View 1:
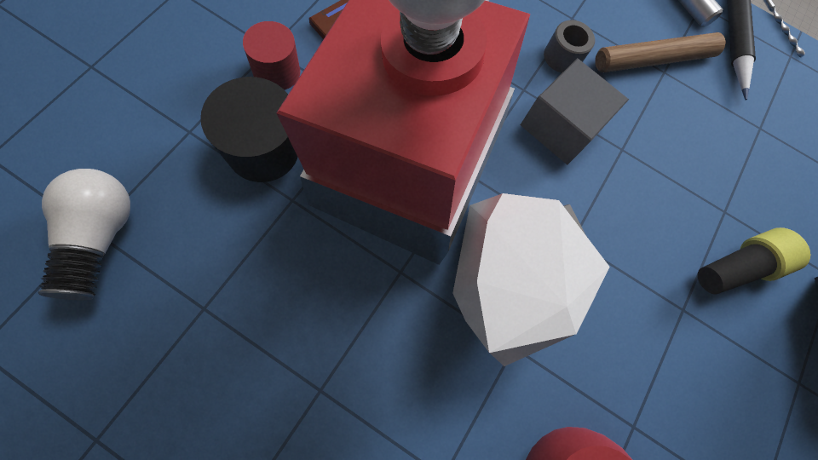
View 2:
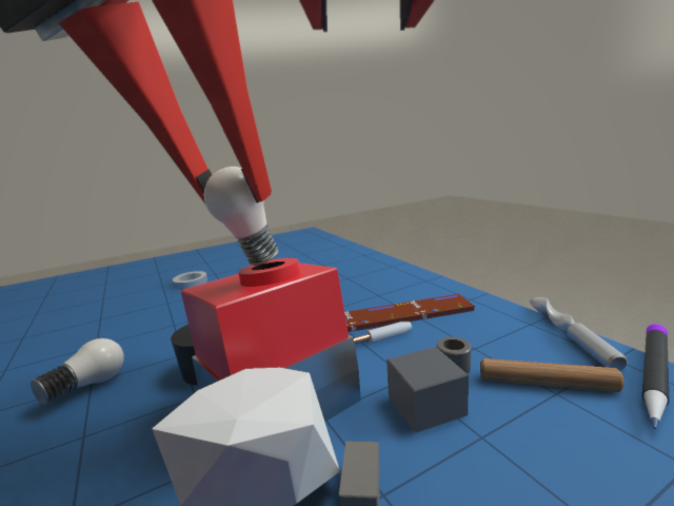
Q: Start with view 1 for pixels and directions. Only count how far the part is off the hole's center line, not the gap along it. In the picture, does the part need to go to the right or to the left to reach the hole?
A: It needs to go to the right.
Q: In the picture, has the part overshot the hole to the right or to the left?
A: It has overshot to the left.
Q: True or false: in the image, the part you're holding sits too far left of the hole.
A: True
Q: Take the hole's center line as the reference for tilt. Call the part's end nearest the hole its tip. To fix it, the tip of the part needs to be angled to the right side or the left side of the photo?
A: It needs to be angled to the right side.
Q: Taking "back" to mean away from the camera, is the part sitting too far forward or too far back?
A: too far forward
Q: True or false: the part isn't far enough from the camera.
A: True
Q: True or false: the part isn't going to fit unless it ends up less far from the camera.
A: False
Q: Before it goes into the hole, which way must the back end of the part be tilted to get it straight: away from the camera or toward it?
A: The back end must be tilted 21° away from the camera.
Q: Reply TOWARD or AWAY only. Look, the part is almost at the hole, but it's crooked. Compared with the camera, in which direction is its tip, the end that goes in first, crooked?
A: AWAY
